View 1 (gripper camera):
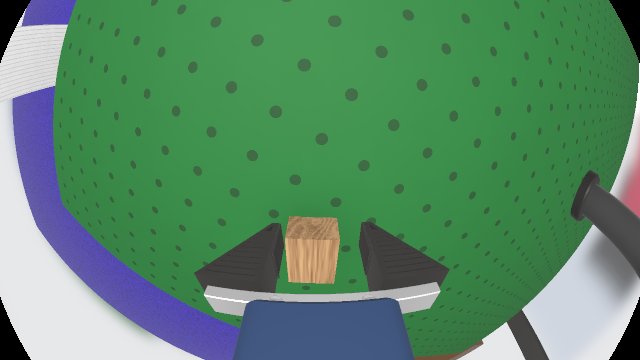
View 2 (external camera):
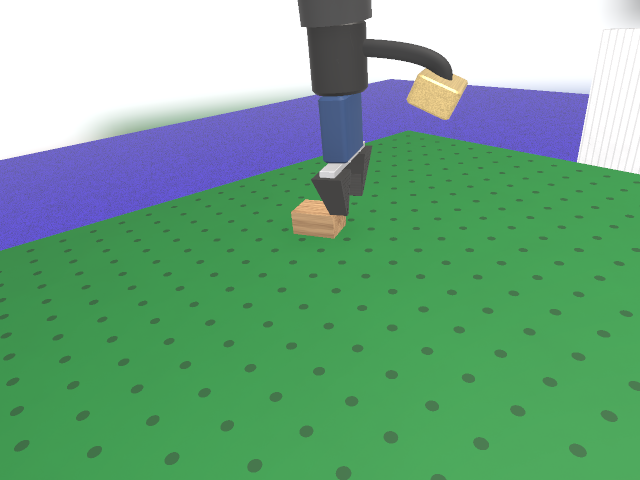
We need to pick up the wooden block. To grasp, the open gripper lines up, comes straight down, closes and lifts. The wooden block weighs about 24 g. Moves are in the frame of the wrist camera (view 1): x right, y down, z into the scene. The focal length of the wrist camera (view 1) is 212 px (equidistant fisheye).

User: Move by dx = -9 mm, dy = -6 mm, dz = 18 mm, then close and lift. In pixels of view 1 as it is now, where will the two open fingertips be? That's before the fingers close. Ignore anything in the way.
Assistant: (273, 218) and (341, 218)

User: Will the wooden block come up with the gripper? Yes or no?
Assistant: No

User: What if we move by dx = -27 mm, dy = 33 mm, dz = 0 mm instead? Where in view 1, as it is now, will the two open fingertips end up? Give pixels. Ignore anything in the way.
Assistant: (243, 282) and (313, 286)

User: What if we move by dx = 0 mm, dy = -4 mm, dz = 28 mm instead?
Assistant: (289, 219) and (352, 218)
